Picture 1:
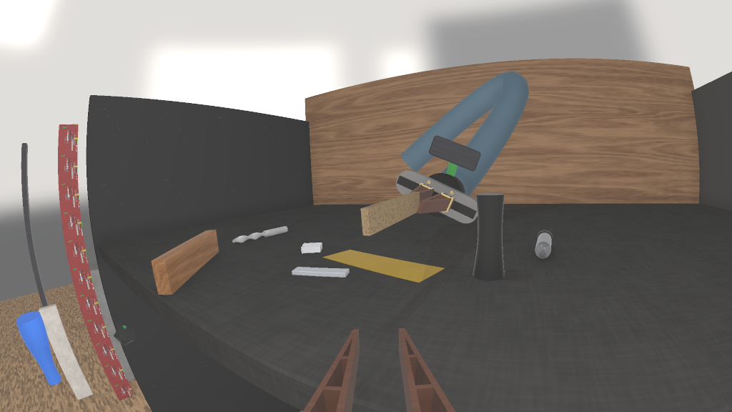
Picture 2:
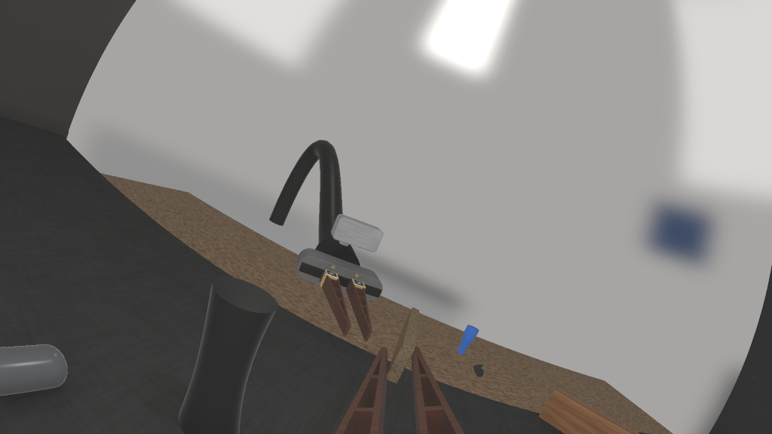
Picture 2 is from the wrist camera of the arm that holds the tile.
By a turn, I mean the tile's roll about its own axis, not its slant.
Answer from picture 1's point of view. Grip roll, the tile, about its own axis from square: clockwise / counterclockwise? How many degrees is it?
26° counterclockwise
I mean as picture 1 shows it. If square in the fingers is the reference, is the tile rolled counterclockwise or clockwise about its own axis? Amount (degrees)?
26° counterclockwise
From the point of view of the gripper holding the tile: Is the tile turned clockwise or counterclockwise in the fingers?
clockwise
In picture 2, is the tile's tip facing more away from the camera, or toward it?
away
